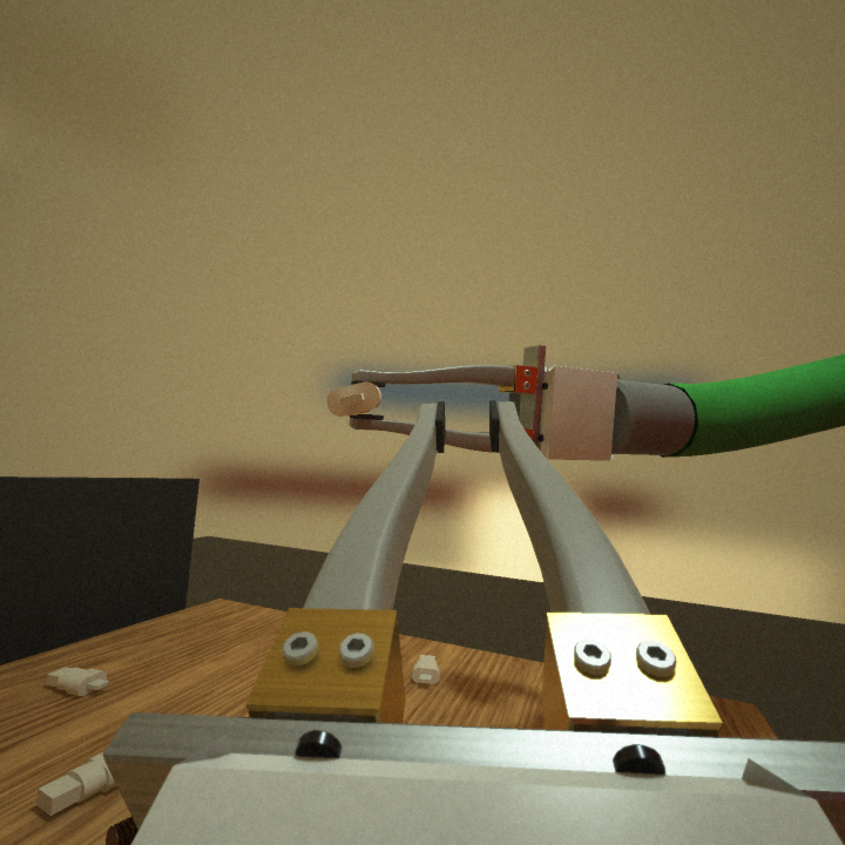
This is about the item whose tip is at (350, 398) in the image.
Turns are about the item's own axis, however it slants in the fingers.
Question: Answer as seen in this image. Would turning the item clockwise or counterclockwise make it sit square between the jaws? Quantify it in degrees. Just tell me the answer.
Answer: clockwise, 17°
